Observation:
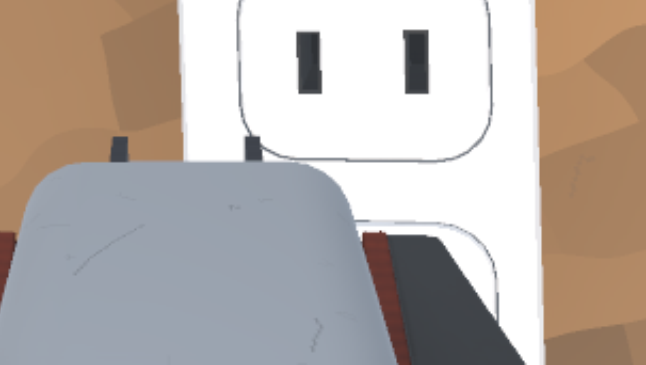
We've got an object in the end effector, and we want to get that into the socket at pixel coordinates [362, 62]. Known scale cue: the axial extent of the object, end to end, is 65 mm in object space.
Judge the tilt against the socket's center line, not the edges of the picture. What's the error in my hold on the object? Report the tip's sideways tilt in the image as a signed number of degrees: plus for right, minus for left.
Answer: -9°

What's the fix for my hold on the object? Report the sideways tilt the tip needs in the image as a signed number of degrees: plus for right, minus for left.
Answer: 9°

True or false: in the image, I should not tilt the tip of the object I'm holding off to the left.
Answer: True

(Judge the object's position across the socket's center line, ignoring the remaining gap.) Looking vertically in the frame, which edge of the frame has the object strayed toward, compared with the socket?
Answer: The bottom edge

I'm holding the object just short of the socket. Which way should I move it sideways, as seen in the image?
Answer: Right.

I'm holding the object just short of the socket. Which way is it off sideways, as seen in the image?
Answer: Left.

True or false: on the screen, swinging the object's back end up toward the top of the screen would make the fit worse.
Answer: False
